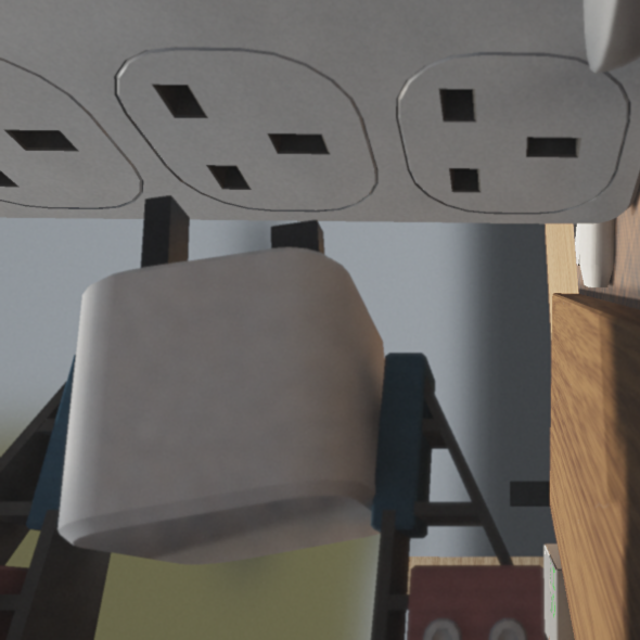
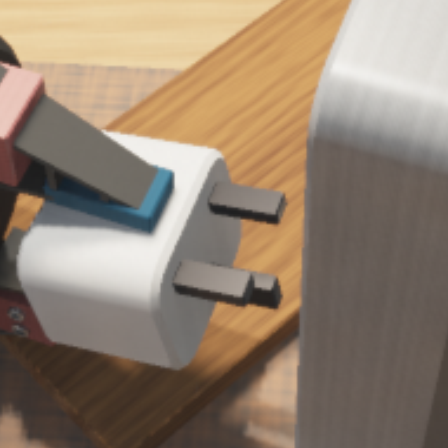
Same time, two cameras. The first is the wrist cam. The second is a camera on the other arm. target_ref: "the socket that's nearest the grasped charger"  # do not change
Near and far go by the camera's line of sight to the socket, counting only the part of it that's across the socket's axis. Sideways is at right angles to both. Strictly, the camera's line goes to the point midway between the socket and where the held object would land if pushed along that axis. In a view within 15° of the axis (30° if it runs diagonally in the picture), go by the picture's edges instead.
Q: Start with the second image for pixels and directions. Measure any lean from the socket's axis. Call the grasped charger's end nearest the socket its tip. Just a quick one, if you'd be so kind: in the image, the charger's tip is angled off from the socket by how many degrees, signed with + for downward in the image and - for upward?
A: -6°

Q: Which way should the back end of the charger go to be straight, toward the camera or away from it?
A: Toward the camera, by 8°.

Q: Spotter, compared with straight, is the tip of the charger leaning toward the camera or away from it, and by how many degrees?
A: Toward the camera, 8°

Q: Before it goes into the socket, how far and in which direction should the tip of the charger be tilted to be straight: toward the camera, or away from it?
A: 8° away from the camera

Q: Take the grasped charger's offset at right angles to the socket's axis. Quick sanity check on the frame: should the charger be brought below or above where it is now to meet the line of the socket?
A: Above

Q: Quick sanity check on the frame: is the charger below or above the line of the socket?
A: Below

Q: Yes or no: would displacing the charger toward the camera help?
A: Yes

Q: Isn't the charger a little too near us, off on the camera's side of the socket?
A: No
